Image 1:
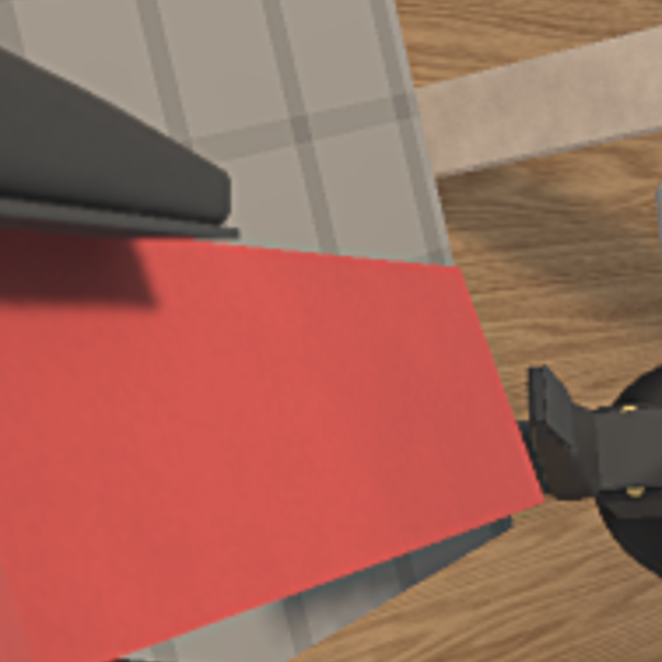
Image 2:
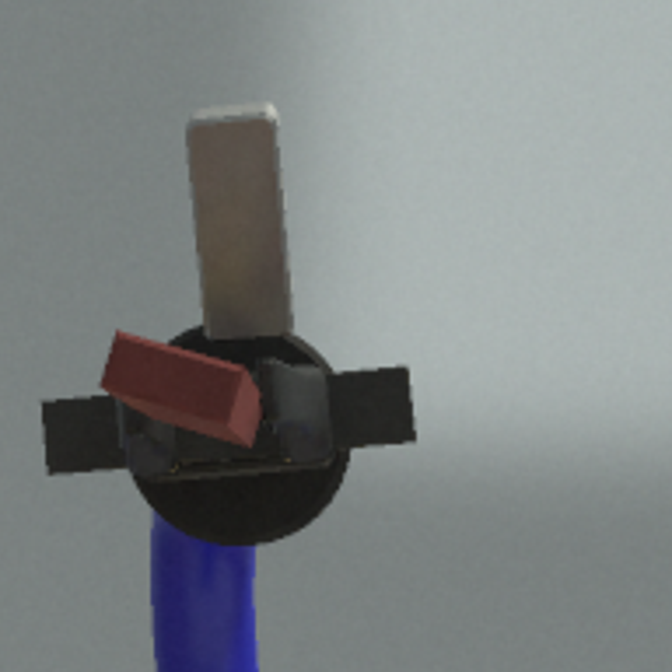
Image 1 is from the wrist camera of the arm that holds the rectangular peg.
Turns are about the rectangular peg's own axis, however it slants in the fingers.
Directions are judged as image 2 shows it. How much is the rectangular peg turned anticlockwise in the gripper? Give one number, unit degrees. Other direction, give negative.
-22

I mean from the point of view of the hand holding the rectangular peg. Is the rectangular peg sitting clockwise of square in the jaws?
no

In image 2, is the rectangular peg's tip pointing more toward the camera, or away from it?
toward

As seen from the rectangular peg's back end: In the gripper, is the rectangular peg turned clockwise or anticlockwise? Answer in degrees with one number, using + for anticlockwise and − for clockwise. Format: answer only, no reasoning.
22
